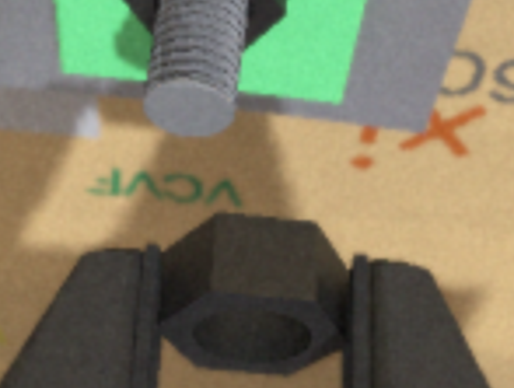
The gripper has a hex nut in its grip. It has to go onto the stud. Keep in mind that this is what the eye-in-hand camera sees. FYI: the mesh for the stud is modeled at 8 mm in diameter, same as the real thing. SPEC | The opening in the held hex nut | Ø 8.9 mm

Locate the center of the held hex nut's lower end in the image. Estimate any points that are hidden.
[255, 258]
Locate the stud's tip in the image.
[188, 111]
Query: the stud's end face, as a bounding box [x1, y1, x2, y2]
[142, 83, 234, 138]
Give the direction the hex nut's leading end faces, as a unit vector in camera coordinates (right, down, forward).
[0.07, -0.89, 0.46]
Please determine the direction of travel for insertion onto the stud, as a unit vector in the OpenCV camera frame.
[0.12, -0.90, 0.43]
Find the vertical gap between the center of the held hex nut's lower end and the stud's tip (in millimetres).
12.9 mm
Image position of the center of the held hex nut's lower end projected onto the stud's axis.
[169, 245]
